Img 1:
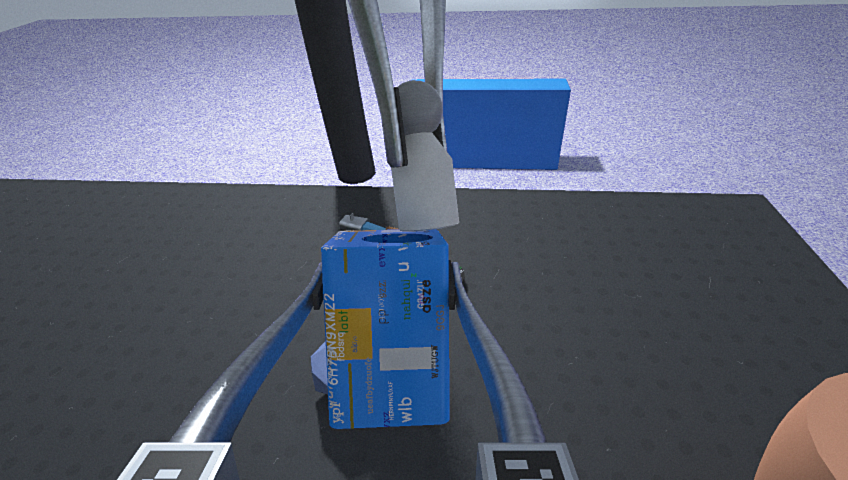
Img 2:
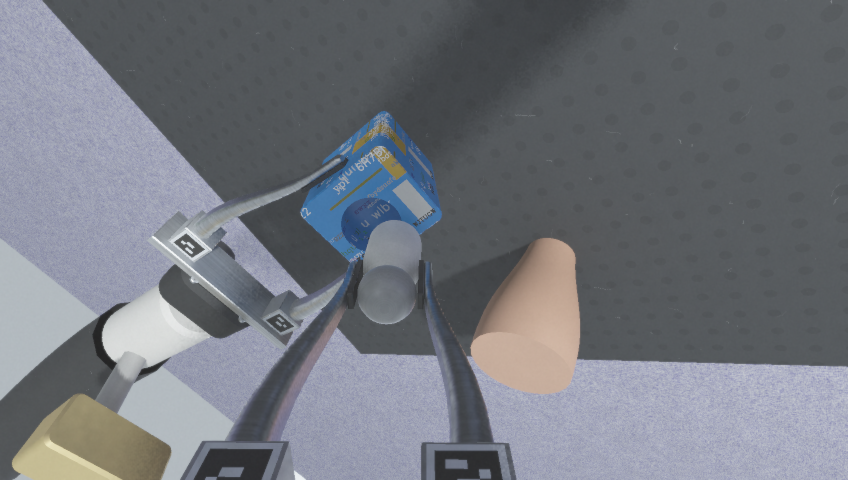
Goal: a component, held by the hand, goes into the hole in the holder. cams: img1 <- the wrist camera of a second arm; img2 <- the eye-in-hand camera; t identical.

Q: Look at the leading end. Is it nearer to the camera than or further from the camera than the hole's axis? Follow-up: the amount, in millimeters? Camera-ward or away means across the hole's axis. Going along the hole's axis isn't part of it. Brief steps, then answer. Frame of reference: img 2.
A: Img 2: leading end at [395, 244], hole at [371, 225]
Img 1: leading end at [429, 226], hole at [397, 237]
Let g be the gap along the axis, d the offset away from img 2's camera, and s the offset to the right in img 2
s ≈ 10.7 mm
In img 2 it looks 6.8 mm out along the axis: 0.45 g + 0.89 d - 0.05 s = 6.8
In img 1 it looks 3.9 mm out along the axis: 0.99 g - 0.09 d + 0.09 s = 3.9
Solving: g = 3.6 mm, d = 6.4 mm
Answer: further, 6.4 mm

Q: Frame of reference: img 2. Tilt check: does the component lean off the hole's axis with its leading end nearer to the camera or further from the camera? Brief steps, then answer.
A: If it were straight, the component would be seen about 29° from end-on
It's seen about 24° from end-on
Its rear end leans 29 - 24 = 5° nearer to the camera, so its leading end points further from the camera
Answer: further

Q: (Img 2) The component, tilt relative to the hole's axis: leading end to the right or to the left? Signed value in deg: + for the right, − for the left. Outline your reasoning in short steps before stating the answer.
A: Leading end at [395, 244]
50 mm back along its center line: [385, 303]
If it were straight, that would be at [394, 315]
The difference has a component of 9.6 px to the left
At about 2.95 px/mm, that's 9.6 / 2.95 = 3.3 mm
Its rear end leans asin(3.3 / 50) = 4° that way, so its leading end points to the right
Answer: 4

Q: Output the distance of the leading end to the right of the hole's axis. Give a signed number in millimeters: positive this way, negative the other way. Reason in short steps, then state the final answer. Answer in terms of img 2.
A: Leading end at [395, 244], hole at [371, 225]
Gap along the axis ≈ 3.5 mm
Pushed straight in, it lands at [395, 240]
Its miss has a component of 24.3 px to the right
Scale that way ≈ 2.27 px/mm
Offset = 24.3 / 2.27 = 10.7 mm
Answer: 10.7
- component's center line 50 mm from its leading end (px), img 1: [412, 91]
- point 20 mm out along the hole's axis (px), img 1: [396, 183]
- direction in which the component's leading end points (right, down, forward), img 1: [0.12, 0.98, 0.13]
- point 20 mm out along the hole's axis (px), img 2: [369, 248]
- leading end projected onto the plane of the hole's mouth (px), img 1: [429, 236]

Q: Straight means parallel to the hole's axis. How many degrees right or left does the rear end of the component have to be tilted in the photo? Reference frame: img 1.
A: 6° right.
